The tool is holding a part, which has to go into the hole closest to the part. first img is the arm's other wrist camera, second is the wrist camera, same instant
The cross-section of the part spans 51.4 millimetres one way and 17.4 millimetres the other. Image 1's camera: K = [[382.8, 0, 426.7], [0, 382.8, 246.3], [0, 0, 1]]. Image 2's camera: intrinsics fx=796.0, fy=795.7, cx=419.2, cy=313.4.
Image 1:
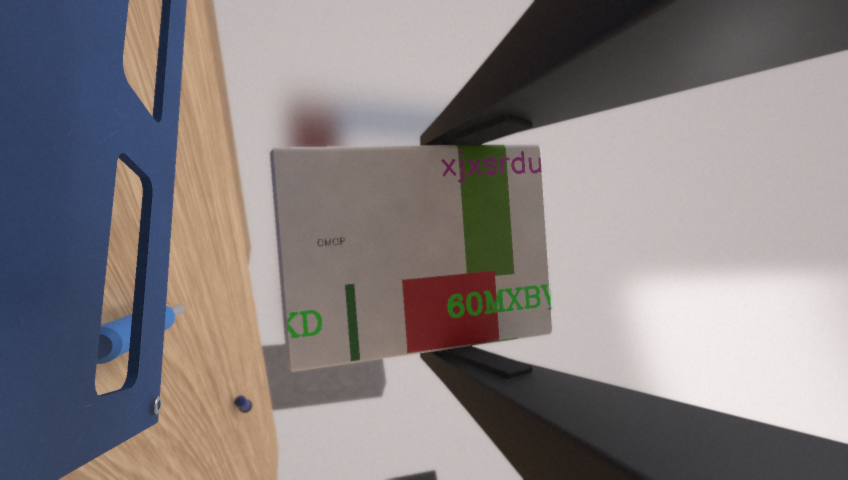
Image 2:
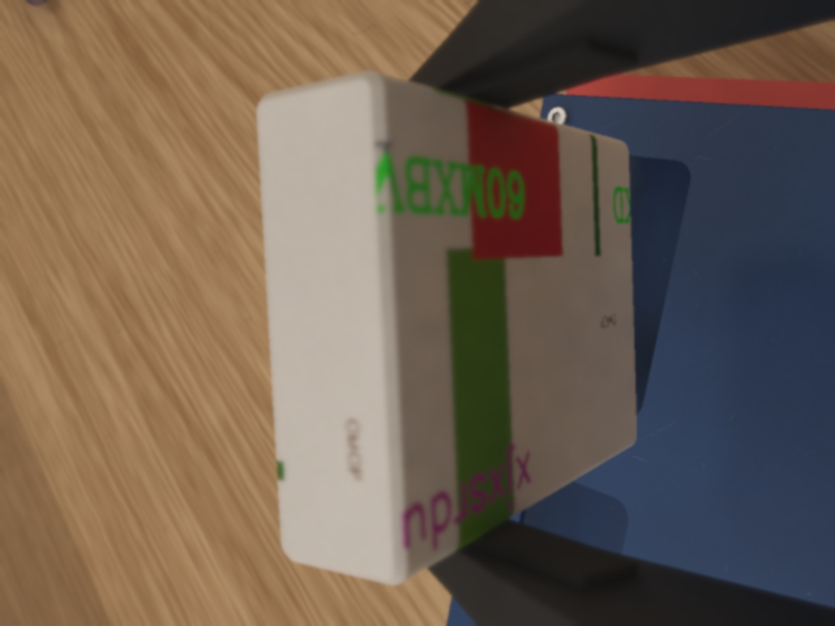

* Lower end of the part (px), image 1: (282, 259)
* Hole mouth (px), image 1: (128, 272)
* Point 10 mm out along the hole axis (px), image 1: (175, 271)
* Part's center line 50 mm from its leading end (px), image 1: (474, 244)
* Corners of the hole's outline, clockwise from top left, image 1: (118, 147), (153, 181), (137, 386), (93, 399)
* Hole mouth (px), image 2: (619, 285)
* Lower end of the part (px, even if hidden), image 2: (585, 295)
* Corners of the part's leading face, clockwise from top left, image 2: (539, 156), (624, 145), (633, 441), (549, 433)
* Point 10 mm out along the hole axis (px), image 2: (598, 284)
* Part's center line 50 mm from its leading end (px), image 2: (420, 319)
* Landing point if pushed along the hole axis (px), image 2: (664, 297)
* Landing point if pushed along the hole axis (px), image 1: (107, 262)

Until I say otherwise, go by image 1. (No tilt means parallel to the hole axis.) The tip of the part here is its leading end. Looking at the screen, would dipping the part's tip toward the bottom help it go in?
No

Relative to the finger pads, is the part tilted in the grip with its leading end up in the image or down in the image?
Down

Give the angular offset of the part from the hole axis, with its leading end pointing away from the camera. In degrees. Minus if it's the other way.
4

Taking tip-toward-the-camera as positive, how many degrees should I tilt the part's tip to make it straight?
4 degrees

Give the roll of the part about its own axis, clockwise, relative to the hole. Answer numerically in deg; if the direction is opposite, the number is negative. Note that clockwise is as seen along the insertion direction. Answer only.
-13

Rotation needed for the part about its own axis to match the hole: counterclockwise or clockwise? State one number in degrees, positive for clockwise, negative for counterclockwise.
13

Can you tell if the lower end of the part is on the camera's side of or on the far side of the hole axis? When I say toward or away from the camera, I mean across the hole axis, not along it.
Camera's side

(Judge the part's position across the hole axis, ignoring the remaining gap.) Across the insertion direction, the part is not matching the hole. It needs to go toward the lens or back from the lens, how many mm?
Back from the lens, 10.1 mm.
